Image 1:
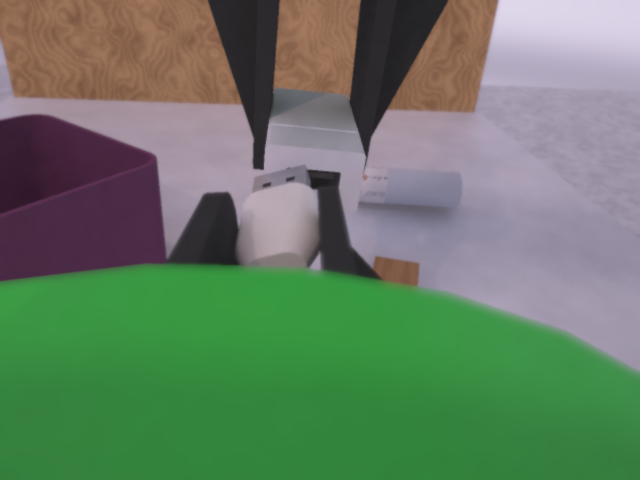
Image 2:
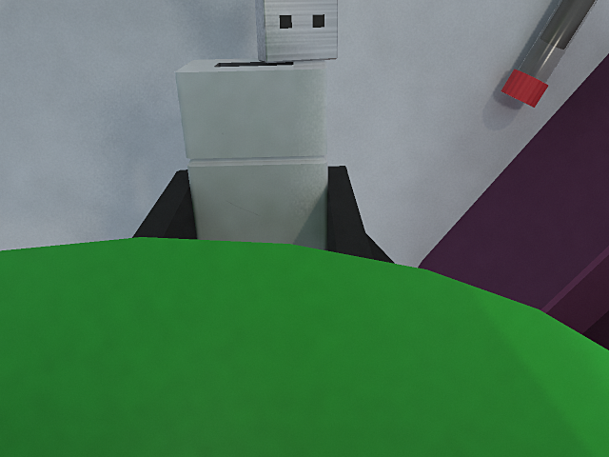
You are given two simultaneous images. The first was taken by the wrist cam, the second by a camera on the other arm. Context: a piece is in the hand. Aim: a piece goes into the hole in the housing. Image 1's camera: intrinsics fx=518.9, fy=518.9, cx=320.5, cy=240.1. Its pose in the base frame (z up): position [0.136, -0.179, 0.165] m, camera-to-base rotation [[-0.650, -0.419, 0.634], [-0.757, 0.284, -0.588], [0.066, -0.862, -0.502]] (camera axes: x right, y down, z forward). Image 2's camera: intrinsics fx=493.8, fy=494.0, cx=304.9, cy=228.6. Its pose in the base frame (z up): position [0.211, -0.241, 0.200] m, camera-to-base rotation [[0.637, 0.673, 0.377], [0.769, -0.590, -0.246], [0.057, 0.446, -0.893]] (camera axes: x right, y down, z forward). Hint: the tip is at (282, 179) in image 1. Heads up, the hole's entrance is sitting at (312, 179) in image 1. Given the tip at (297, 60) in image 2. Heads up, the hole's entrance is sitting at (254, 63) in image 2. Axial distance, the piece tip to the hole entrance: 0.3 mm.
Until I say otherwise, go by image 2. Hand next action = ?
Swing the piece's rear end 2° closer to the camera, pivoting on its tip. Twist it 21° clockwise, as seen from its rear end. Move the piece 6.9 mm left. Then push it straight in.

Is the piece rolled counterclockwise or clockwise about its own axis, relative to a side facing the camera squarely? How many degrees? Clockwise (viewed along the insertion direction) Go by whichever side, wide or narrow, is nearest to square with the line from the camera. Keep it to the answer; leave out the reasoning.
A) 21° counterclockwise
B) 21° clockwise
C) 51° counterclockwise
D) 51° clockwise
A

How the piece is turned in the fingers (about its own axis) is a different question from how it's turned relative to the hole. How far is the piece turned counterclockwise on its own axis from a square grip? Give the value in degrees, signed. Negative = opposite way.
+12

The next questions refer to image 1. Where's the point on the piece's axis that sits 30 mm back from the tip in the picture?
(277, 255)

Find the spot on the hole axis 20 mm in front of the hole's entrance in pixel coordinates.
(315, 222)

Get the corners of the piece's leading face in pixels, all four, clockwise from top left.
(254, 176), (305, 163), (310, 181), (260, 193)

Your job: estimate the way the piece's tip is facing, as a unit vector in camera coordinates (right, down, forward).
[-0.03, -0.55, 0.83]

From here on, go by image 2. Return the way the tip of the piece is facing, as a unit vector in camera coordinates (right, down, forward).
[0.02, 0.92, 0.39]

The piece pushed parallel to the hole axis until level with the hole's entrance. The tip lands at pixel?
(298, 62)

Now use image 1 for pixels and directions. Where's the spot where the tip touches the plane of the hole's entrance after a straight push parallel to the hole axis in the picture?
(282, 178)
